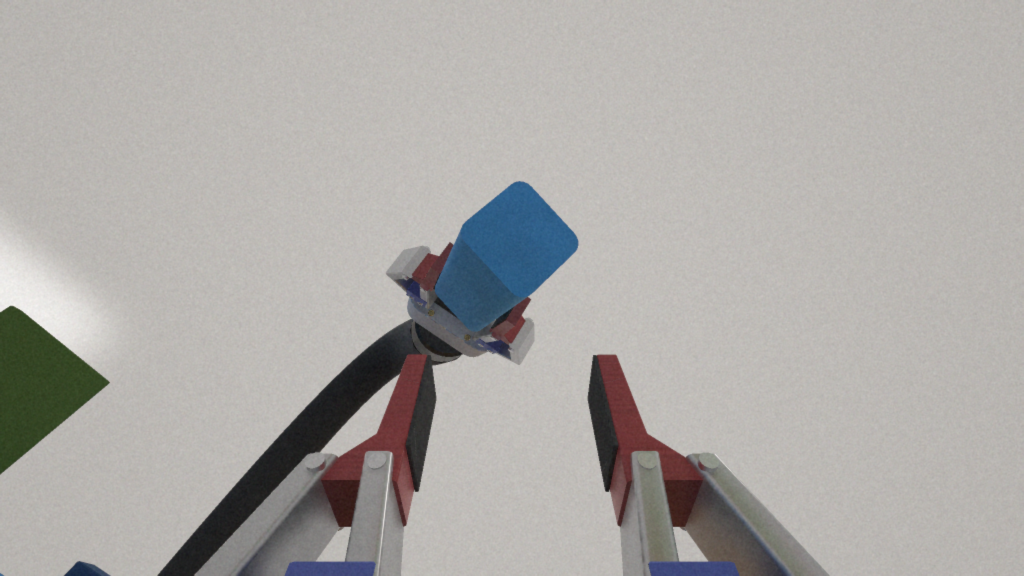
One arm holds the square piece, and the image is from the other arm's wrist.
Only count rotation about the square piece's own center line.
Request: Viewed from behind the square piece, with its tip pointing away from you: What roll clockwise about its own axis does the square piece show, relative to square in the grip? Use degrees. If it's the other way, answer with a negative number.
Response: -13
